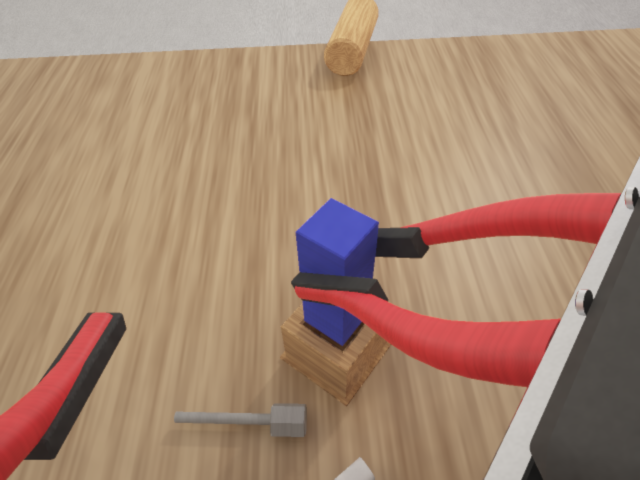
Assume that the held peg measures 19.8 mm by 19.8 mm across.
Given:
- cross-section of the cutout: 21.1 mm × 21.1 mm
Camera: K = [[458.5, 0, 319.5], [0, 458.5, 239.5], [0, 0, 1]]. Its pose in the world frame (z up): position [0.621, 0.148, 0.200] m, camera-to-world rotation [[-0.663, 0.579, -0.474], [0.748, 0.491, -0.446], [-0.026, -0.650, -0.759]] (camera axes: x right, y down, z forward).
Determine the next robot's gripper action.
It's lined up and straight, so slide it straight in.

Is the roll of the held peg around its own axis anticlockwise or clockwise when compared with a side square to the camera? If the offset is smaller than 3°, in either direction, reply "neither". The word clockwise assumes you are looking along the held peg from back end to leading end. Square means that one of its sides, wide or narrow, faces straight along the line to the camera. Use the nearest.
Clockwise

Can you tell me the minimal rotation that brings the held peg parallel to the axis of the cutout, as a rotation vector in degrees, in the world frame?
[0, 0, 0]

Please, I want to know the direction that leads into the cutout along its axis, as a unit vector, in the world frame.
[0.00, 0.00, -1.00]
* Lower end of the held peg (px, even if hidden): (337, 316)
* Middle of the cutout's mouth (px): (337, 318)
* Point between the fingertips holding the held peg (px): (322, 263)
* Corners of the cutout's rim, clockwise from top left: (331, 290), (371, 314), (342, 350), (302, 323)
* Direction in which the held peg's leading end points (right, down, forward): [0.03, 0.65, 0.76]
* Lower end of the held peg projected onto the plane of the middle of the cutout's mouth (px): (337, 318)
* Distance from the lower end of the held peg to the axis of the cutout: 0.0 mm
